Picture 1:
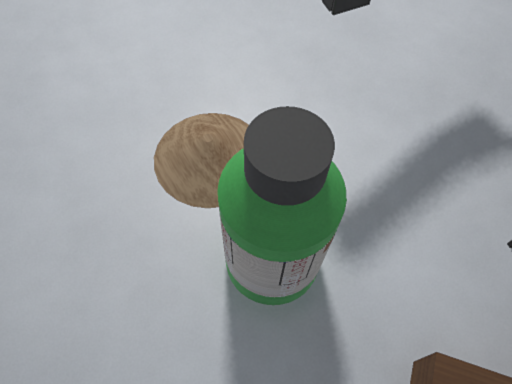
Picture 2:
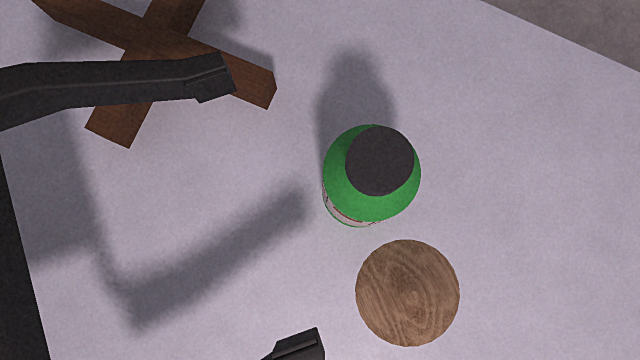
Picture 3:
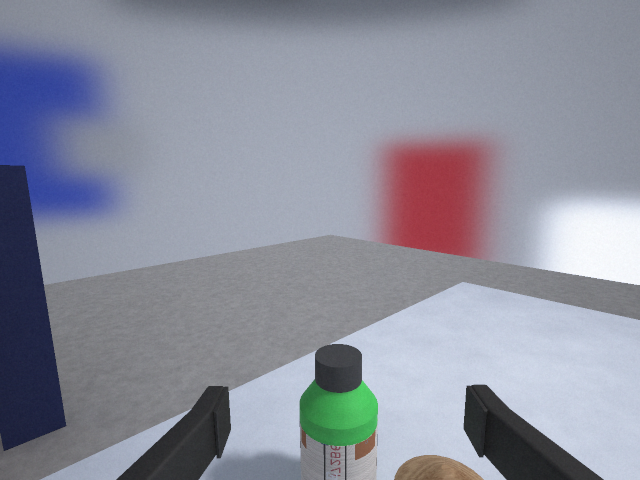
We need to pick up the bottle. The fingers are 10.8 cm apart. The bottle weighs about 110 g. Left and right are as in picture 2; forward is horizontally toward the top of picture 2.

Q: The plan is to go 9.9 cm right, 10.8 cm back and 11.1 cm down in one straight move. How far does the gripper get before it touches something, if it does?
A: About 7.8 cm
